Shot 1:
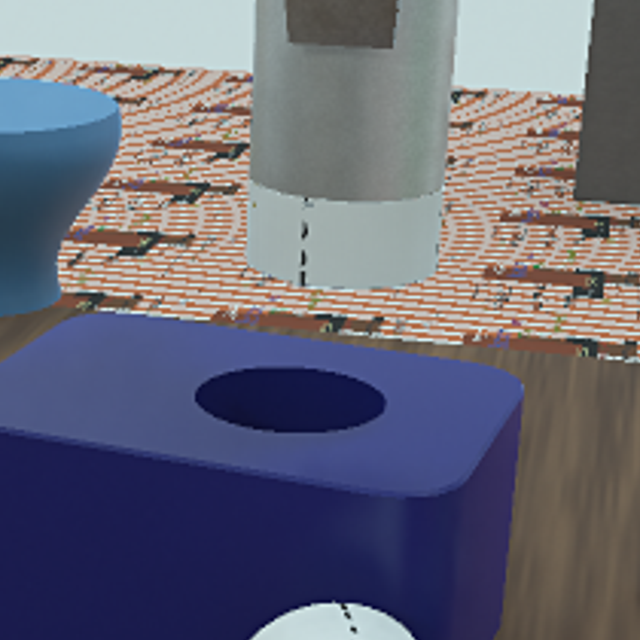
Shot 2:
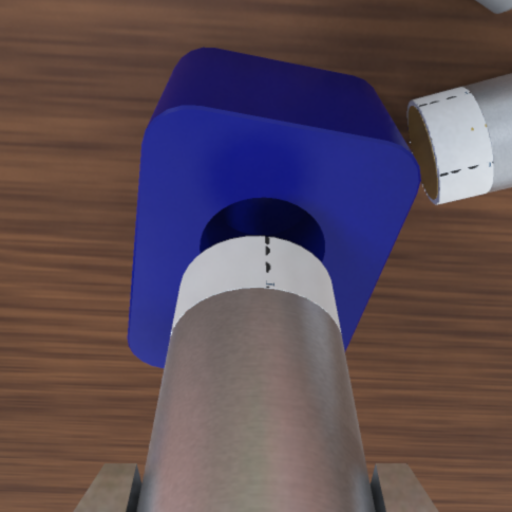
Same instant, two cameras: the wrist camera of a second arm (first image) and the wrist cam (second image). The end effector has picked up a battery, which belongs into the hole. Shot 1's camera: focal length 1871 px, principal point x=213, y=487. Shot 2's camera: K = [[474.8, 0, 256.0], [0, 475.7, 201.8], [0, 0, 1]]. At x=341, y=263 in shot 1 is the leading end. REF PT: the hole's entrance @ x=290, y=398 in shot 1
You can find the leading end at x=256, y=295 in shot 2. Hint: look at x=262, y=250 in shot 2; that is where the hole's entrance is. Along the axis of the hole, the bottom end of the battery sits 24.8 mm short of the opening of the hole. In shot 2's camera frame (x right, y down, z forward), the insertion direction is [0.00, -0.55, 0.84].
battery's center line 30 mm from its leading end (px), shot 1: x=351, y=87
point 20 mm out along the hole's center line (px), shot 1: x=295, y=289
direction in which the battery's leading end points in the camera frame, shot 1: [-0.03, 0.92, 0.39]
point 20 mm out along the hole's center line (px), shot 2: x=263, y=304
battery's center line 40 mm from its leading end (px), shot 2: x=256, y=490
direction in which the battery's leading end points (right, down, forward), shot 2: [0.00, -0.55, 0.84]
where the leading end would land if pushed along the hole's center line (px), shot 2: x=256, y=227
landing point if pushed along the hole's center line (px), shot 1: x=333, y=398
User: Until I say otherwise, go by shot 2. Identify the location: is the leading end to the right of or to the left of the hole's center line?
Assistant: left
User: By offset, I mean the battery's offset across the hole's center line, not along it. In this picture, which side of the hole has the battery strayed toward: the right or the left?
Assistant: It has strayed toward the left.
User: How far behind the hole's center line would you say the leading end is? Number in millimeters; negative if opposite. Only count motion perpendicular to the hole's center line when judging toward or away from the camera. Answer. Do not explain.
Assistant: -7.5
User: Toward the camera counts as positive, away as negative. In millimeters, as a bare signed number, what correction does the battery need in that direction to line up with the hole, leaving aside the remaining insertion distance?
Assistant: -7.5
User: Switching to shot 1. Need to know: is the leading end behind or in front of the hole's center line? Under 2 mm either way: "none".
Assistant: none
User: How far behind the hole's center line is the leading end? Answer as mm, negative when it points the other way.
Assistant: +0.9
